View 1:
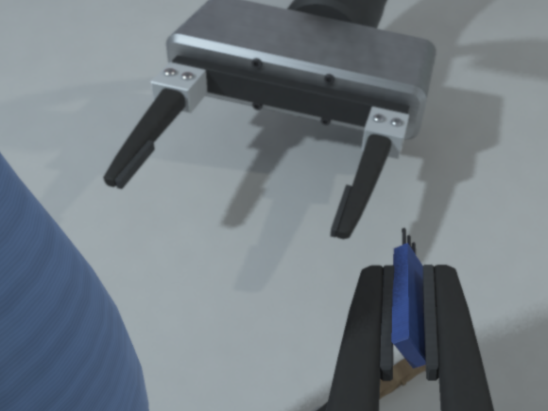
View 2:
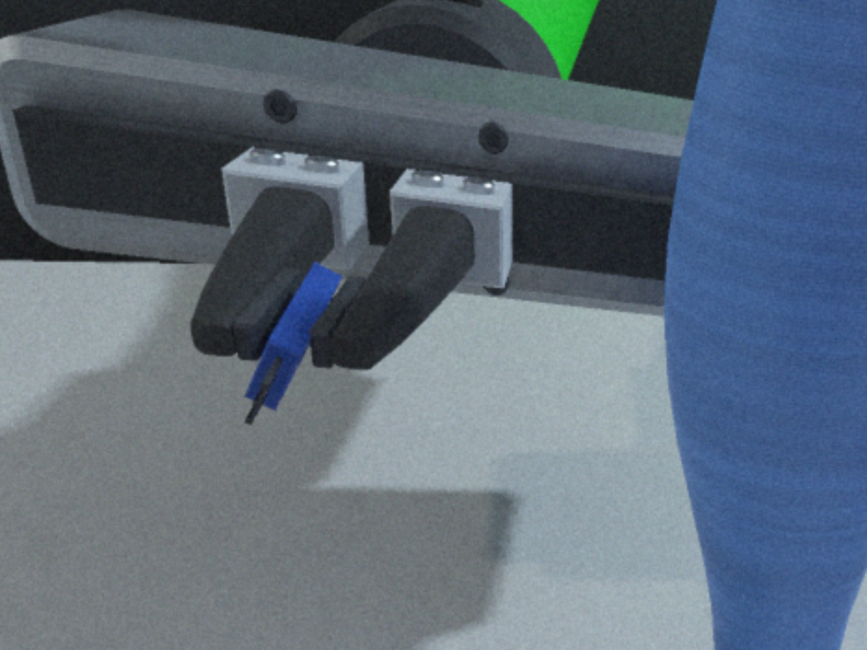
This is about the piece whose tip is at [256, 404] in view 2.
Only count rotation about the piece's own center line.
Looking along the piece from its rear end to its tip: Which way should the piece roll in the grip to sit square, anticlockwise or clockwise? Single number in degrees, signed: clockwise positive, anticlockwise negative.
26

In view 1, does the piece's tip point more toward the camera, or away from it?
Away

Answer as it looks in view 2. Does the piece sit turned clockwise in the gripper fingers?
Yes

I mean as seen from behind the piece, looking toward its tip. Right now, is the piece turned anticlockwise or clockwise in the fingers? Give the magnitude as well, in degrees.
Anticlockwise, 26°

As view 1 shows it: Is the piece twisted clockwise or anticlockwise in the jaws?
Anticlockwise

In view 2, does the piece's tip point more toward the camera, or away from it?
Toward
